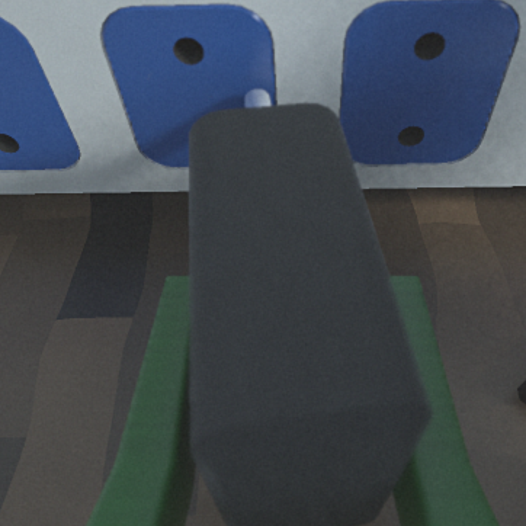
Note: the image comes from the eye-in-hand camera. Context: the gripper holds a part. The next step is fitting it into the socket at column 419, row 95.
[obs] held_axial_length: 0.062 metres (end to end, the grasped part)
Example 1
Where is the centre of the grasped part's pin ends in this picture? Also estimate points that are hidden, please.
(259, 140)
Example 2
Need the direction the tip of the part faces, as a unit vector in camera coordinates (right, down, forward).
[-0.14, -0.75, 0.64]
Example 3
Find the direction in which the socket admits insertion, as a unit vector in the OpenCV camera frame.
[0.00, -0.78, 0.62]
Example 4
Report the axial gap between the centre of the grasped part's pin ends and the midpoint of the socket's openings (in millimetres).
1.8 mm
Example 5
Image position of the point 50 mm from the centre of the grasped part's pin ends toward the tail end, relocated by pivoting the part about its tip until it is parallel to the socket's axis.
(243, 405)
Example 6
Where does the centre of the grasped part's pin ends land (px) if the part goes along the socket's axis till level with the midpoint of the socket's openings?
(260, 134)
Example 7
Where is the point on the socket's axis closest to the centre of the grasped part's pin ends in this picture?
(421, 101)
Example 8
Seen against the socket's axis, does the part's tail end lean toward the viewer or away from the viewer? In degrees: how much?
Toward, 1°
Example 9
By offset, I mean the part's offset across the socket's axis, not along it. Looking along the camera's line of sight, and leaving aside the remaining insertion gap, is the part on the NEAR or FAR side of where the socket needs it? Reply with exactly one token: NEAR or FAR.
FAR
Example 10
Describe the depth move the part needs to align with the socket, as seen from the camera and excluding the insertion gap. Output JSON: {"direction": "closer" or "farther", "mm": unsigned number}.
{"direction": "closer", "mm": 5.2}
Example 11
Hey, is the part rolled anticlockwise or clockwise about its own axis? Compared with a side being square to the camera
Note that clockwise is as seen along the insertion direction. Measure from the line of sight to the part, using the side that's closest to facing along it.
Clockwise
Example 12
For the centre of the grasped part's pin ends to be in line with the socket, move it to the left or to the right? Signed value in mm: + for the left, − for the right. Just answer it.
-29.6
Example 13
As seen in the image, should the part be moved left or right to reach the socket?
Right
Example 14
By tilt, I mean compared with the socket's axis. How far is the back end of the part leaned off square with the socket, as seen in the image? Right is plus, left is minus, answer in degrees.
8°
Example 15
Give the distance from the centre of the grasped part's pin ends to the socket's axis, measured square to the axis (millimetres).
30.0 mm
